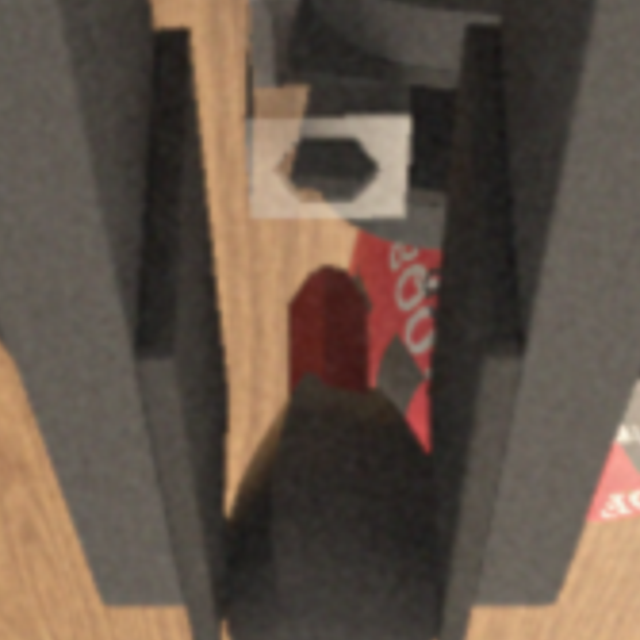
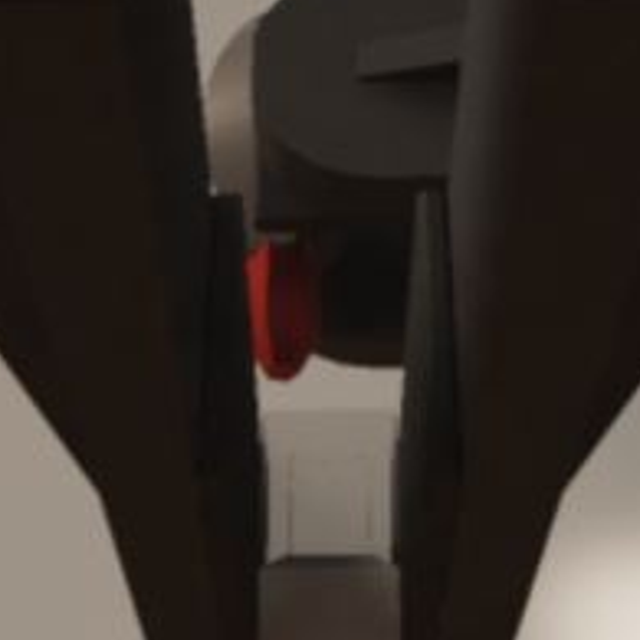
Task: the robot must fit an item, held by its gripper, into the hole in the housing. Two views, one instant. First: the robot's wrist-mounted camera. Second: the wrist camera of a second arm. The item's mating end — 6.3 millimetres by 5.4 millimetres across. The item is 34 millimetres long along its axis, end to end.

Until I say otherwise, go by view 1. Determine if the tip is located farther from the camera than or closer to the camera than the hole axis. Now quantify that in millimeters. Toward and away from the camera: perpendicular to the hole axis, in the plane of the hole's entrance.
farther, 4.0 mm
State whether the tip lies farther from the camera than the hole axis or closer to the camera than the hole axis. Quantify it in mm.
farther, 4.0 mm
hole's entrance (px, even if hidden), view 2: (329, 443)
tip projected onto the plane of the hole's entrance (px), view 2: (280, 443)
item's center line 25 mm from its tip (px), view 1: (333, 593)
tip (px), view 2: (281, 373)
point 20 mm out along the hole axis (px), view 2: (329, 230)
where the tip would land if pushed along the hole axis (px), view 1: (328, 207)
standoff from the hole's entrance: 6.3 mm
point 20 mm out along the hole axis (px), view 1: (327, 409)
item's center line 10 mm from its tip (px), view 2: (283, 267)
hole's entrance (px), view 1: (327, 170)
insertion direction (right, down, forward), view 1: [0.01, -0.90, 0.44]
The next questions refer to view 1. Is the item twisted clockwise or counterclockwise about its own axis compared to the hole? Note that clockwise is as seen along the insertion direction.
clockwise
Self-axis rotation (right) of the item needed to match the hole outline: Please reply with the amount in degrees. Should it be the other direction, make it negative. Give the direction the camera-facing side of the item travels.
-22
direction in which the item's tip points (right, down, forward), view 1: [0.00, -0.89, 0.45]
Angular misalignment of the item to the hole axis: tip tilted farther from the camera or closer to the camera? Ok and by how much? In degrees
0°
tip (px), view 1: (329, 277)
